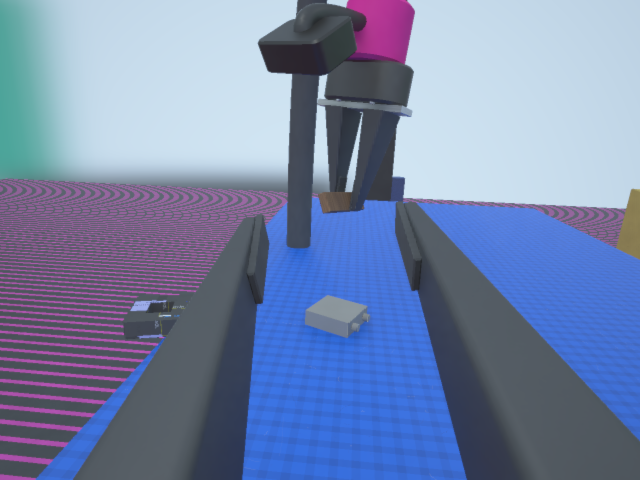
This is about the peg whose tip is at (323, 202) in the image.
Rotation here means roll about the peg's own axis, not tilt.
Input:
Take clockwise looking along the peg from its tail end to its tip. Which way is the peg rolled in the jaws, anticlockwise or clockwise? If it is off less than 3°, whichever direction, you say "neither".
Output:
clockwise
